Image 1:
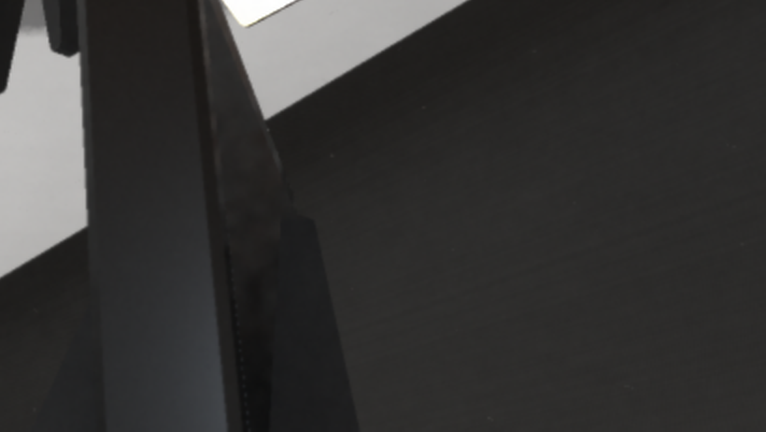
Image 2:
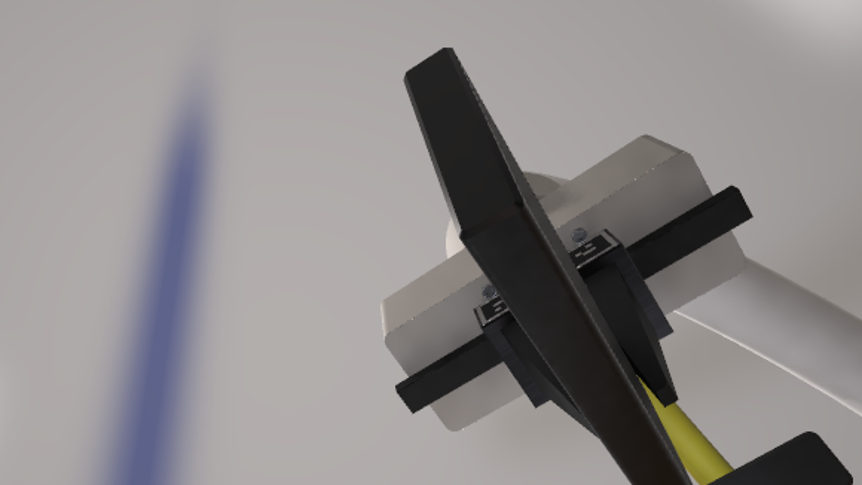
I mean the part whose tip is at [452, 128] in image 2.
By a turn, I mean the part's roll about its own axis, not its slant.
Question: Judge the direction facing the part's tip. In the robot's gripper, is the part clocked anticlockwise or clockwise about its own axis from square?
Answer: Clockwise
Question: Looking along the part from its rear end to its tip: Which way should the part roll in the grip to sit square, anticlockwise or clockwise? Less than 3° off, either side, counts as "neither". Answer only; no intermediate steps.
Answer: Clockwise
